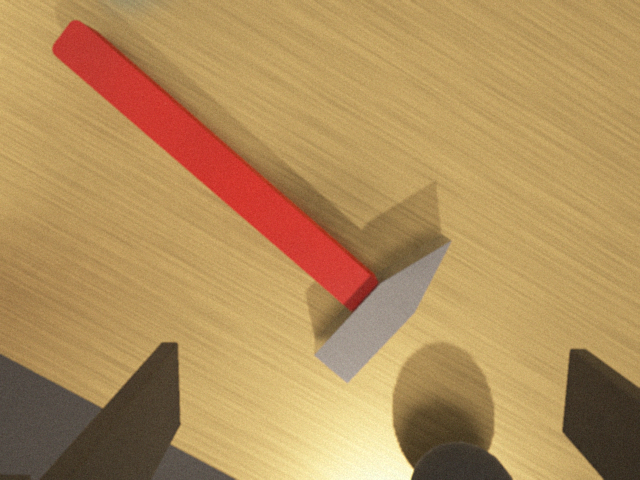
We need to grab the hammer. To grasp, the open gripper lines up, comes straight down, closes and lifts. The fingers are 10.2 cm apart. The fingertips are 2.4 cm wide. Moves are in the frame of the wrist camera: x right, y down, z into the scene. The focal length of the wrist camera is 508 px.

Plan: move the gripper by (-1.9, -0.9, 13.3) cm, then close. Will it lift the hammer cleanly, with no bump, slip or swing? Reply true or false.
false

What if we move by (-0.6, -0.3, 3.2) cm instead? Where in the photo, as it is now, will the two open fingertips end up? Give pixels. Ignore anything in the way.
(187, 346) and (498, 351)

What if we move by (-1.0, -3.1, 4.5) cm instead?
(185, 259) and (473, 263)

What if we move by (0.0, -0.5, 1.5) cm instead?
(194, 352) and (539, 357)

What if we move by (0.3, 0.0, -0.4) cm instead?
(188, 388) and (584, 395)

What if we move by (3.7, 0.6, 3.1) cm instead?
(319, 375) and (631, 380)

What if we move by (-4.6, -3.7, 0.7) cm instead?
(22, 244) and (386, 249)

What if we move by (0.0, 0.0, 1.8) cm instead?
(196, 366) and (535, 372)

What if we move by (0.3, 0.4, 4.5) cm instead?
(222, 359) and (509, 363)
